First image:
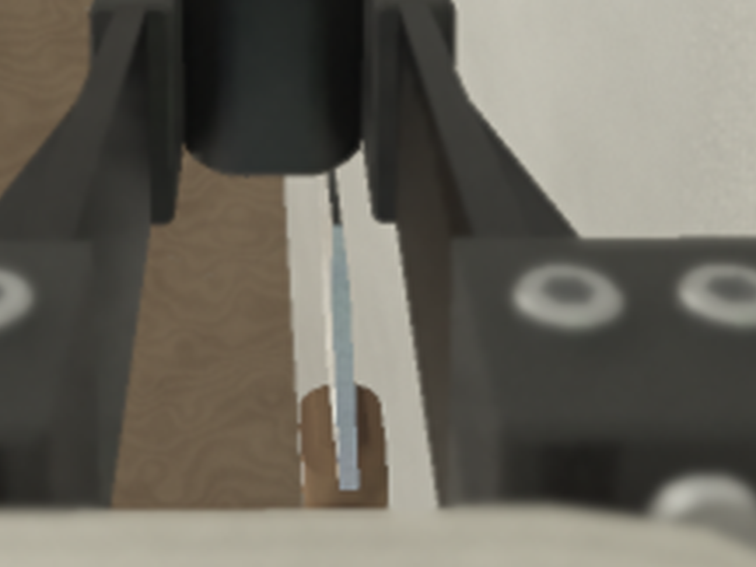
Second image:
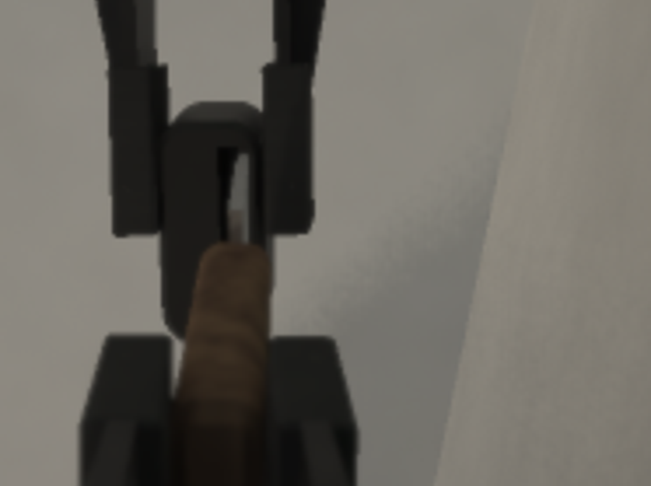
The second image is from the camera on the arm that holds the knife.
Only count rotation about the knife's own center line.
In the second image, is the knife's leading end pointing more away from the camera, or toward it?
away
